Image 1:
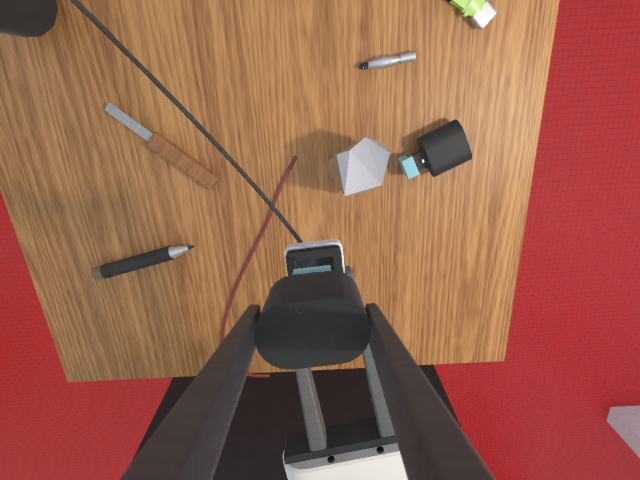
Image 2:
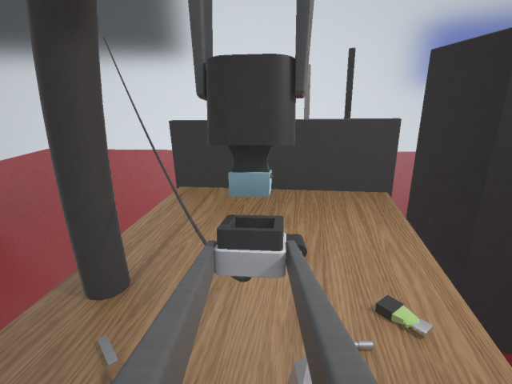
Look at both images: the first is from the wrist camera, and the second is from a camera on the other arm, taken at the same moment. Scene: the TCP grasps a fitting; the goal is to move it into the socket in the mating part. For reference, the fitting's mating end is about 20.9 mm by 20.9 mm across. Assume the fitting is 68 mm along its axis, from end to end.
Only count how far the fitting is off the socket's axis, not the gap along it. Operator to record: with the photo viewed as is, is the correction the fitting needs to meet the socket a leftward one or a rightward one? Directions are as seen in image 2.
Rightward
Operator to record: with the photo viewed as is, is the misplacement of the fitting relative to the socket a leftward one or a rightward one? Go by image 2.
Leftward
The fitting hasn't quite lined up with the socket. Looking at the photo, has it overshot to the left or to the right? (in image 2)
It has overshot to the left.
